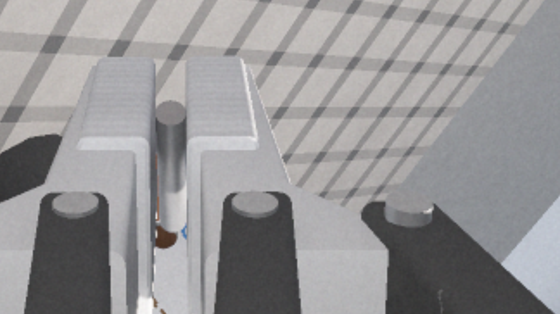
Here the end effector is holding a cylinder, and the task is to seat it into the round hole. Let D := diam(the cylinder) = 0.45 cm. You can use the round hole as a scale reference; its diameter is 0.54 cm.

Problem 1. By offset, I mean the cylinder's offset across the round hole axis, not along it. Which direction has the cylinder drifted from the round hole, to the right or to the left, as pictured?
It has drifted to the right.
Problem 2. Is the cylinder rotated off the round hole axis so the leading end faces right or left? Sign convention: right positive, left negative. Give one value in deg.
6.1
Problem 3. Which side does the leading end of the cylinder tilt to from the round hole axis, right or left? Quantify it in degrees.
6.1° right
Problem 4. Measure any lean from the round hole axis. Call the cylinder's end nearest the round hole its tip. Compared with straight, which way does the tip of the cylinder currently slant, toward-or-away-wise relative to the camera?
Toward the camera
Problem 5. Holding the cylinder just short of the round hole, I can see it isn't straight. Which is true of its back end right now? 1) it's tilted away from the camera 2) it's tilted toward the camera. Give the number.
1
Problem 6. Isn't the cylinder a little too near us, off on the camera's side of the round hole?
Yes
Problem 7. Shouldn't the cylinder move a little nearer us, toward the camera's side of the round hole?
No
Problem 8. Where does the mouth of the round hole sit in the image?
(162, 234)
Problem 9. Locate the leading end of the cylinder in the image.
(172, 220)
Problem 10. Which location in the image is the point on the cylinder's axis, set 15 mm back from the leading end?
(171, 168)
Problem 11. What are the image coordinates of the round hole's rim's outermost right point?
(177, 237)
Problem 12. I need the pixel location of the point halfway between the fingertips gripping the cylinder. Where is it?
(171, 136)
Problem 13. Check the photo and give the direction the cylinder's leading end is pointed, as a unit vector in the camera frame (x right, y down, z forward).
[0.02, 0.72, 0.69]
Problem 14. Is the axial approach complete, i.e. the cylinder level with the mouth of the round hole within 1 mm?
No
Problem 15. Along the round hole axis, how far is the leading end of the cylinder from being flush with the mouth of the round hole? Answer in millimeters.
10.1 mm
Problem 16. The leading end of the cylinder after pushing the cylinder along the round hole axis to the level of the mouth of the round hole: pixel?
(168, 244)
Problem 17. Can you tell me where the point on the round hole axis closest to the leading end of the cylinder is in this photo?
(167, 209)
